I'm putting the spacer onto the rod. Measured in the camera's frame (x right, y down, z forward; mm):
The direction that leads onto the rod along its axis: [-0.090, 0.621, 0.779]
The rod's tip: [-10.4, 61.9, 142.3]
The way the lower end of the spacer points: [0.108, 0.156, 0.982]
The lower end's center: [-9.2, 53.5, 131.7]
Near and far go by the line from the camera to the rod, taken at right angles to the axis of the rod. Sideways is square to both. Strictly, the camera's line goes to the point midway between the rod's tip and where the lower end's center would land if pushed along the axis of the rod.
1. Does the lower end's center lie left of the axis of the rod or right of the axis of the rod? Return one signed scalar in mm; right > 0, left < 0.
0
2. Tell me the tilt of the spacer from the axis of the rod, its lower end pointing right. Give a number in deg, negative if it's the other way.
8
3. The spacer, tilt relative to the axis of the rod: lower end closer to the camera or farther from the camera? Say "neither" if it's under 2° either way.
Farther
